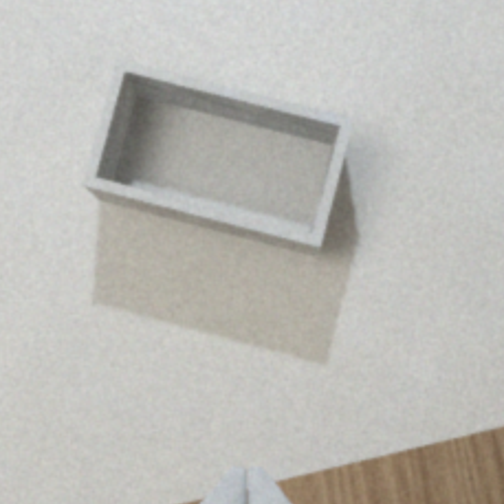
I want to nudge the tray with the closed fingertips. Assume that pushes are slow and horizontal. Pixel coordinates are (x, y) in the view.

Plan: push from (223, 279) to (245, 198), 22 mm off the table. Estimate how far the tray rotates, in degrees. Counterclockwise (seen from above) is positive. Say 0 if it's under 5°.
14
